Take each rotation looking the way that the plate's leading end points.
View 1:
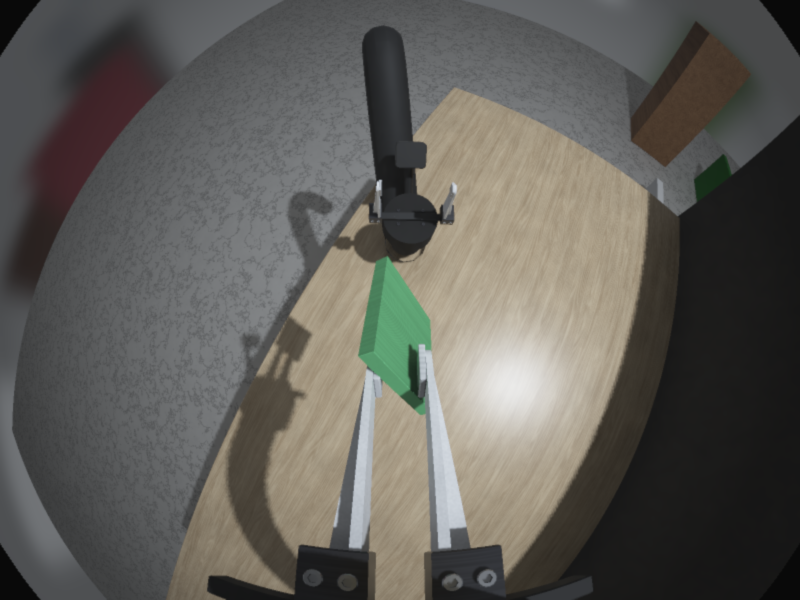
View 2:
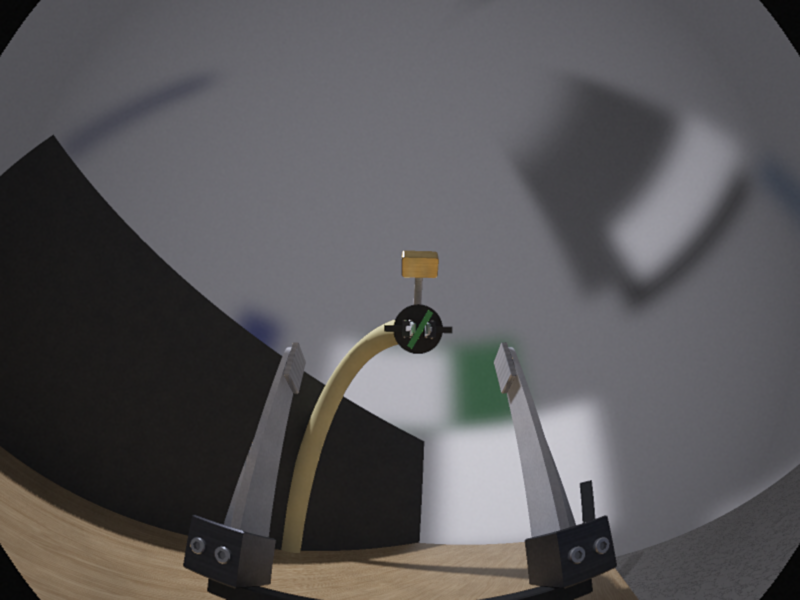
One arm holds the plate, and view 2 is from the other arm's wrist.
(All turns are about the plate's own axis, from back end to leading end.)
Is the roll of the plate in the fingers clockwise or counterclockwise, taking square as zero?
Counterclockwise
